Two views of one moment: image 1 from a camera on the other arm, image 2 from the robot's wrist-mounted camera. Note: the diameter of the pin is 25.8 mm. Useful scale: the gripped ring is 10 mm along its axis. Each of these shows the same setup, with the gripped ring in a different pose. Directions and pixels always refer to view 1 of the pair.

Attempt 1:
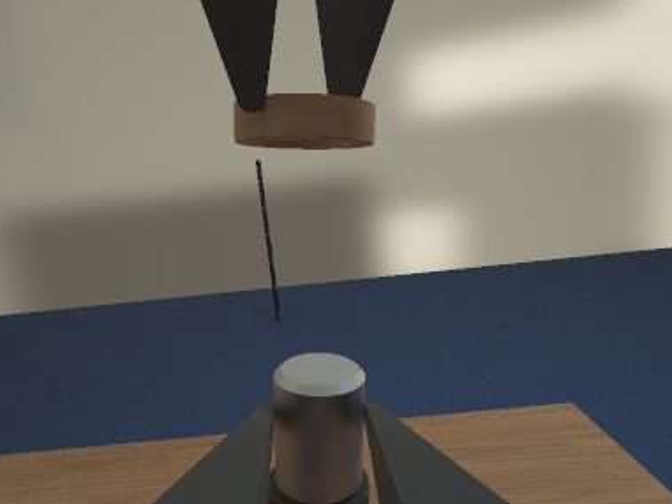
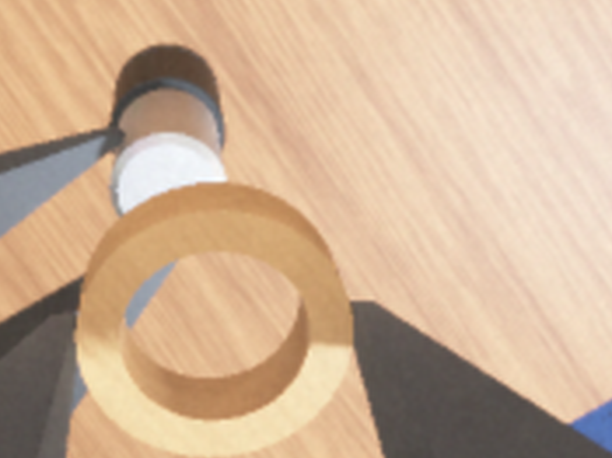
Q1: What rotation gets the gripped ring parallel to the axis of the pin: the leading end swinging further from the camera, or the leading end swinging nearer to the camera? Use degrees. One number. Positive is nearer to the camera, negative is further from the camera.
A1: 0
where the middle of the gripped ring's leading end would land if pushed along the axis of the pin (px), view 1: (304, 352)
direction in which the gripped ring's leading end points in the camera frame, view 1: [-0.01, 0.98, 0.20]
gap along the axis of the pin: 61 mm

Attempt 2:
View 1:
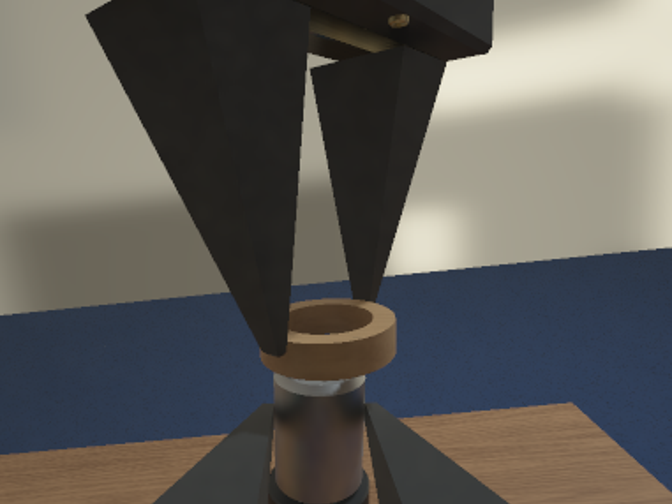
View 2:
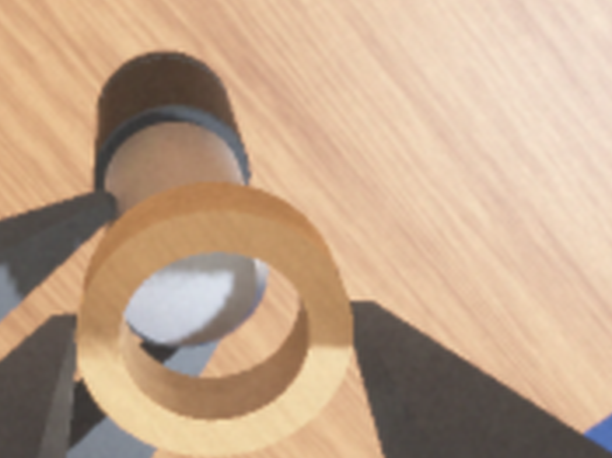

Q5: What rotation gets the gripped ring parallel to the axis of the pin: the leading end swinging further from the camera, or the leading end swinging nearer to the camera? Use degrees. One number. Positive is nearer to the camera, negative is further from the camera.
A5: 1
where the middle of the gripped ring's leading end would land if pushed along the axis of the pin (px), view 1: (327, 364)
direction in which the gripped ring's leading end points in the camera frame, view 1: [0.05, 0.97, 0.22]
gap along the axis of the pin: 4 mm
